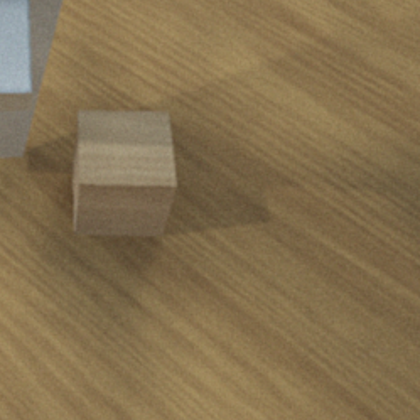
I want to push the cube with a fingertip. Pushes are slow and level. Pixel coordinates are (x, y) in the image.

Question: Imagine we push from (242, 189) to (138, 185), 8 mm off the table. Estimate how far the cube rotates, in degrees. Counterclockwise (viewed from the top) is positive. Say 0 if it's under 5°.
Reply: 0

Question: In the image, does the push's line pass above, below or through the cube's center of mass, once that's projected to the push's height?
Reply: Through it
